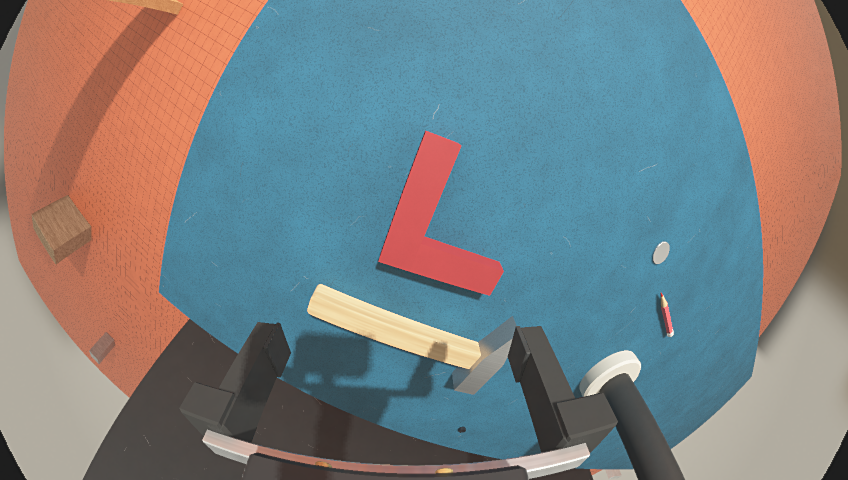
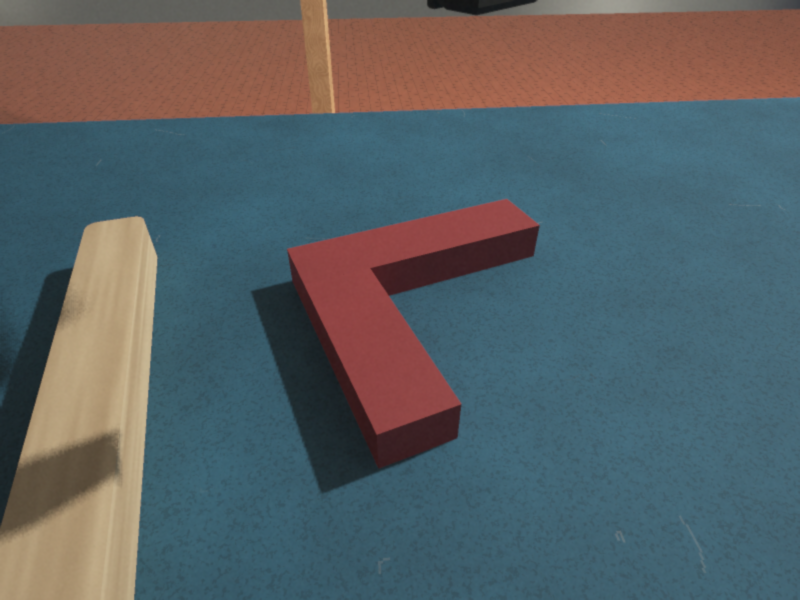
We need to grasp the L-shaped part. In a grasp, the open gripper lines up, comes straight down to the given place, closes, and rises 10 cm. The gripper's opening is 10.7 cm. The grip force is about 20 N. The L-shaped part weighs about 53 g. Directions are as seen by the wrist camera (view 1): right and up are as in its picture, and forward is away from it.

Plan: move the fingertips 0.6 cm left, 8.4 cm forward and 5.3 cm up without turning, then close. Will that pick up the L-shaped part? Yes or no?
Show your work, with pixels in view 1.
Open fingertips: (326, 231) and (470, 231)
Their height above the table: 0.5 cm
Way in: clear.
The fingers overlap it by 1.0 cm from their tips.
Width at the pads: 3.2 cm
Once gripped, the pads press on it about 20° from head-on.
Weight: about 53 g
Center of mass: (434, 231), 1.7 cm horizontally from the middle of where it's gripped
The pads can hold that.
Answer: Yes
